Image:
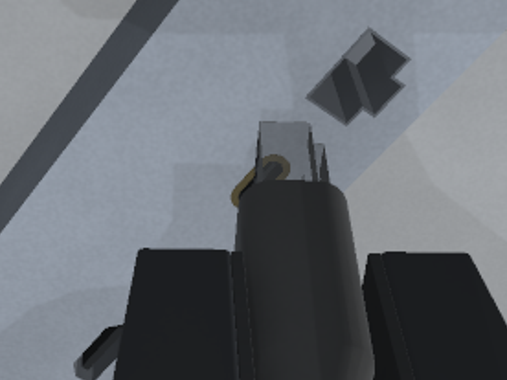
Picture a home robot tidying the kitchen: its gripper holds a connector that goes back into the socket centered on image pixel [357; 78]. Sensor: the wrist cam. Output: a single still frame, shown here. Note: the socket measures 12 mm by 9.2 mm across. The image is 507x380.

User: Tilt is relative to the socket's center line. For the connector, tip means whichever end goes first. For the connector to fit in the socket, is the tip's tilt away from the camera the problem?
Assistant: No
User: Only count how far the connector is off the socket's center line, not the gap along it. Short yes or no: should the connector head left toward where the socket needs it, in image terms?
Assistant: No
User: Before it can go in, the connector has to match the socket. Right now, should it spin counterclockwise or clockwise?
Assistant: clockwise
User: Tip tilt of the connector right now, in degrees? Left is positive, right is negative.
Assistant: -4°
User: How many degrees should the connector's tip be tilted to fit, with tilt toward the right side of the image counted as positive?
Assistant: -4°
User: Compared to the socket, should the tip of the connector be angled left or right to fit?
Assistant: Left.
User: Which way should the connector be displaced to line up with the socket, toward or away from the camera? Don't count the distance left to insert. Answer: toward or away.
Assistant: toward
